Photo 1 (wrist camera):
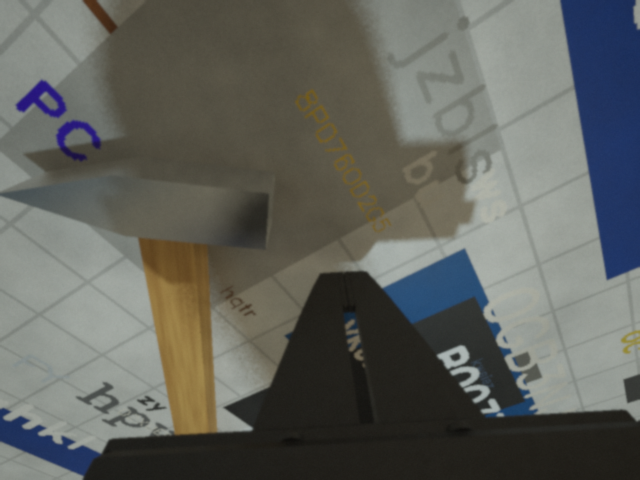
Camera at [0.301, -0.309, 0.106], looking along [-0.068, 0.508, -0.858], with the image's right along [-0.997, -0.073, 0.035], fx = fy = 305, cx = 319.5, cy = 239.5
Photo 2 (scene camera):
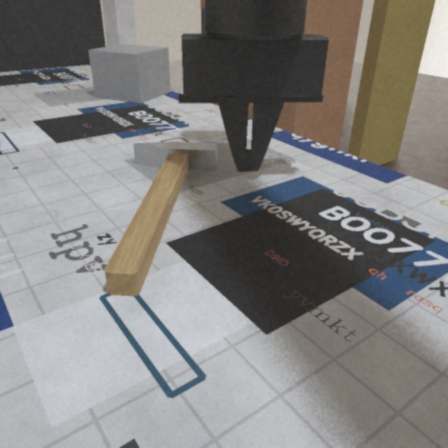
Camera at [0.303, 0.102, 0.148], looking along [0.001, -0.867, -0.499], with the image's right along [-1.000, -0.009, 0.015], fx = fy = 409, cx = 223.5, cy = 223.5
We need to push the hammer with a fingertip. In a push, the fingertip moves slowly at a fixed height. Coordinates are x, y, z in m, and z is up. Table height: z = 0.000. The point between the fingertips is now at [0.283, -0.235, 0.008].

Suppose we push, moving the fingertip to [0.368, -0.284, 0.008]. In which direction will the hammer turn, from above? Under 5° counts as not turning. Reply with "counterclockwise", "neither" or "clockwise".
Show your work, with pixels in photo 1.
The push goes from [343, 274] to [83, 134].
In photo 1, it goes mostly left.
The center of mass is at [178, 233].
The push's line passes above the center of mass.
Pushing left, above the center of mass, turns it counterclockwise.
Answer: counterclockwise

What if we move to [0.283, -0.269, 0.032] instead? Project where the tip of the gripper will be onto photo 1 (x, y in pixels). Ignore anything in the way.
[365, 230]

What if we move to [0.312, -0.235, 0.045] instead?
[258, 346]
